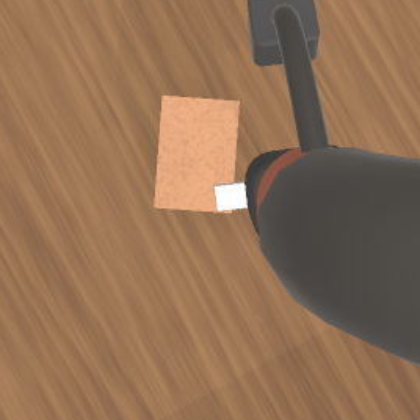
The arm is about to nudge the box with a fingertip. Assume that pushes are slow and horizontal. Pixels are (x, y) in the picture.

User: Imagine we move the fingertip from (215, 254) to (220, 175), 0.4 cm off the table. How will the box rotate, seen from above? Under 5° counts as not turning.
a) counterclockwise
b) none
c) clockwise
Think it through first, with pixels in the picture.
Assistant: In the picture, it goes mostly up.
The center of mass is at (198, 157).
The push's line passes right of the center of mass.
Pushing up, right of the center of mass, turns it counterclockwise.
Answer: a
